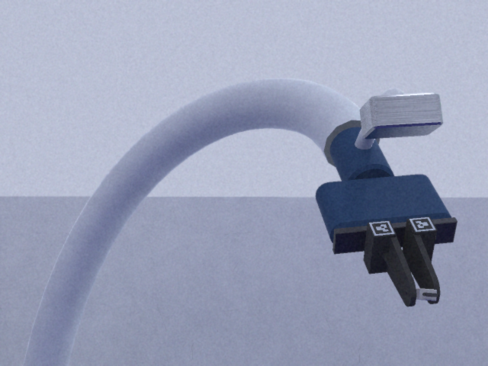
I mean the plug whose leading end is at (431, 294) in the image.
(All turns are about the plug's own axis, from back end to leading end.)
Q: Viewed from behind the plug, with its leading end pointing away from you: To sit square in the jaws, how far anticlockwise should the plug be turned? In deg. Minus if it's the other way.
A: -11

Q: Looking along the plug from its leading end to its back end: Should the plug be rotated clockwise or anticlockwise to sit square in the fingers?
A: Anticlockwise

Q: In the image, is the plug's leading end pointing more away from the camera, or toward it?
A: Toward
